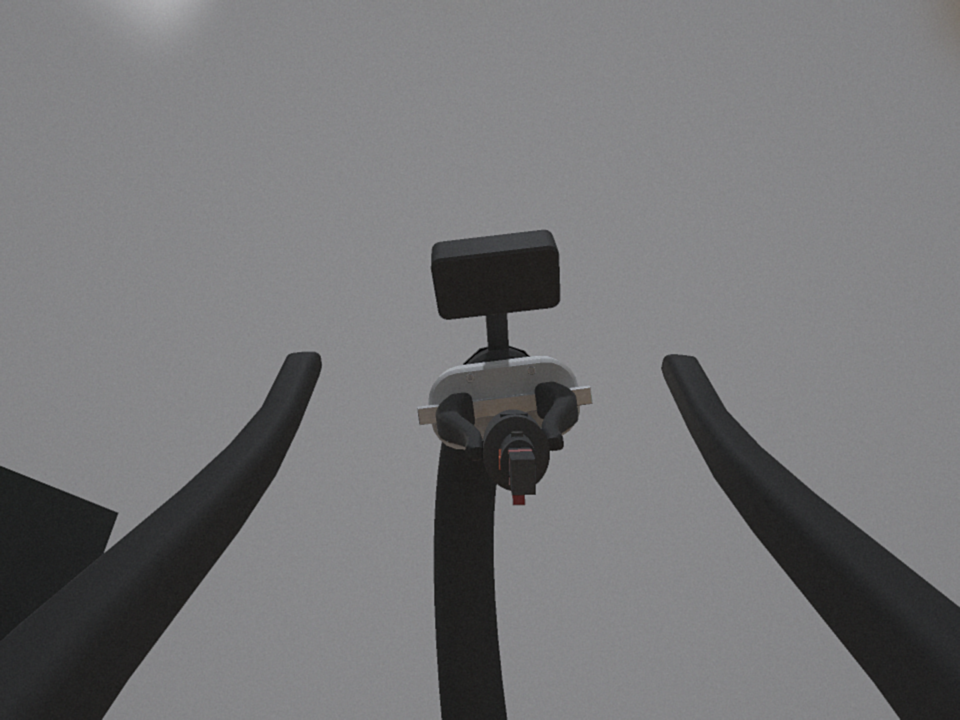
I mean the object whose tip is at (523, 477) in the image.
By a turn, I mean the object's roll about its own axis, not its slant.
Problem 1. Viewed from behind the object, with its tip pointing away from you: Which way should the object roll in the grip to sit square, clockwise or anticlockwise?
Clockwise

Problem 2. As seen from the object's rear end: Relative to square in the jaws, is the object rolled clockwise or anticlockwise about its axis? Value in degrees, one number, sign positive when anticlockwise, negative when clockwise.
+6

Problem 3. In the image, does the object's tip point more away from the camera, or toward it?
Toward

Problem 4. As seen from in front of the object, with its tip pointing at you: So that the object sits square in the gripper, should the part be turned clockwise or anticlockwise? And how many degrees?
Anticlockwise, 6°
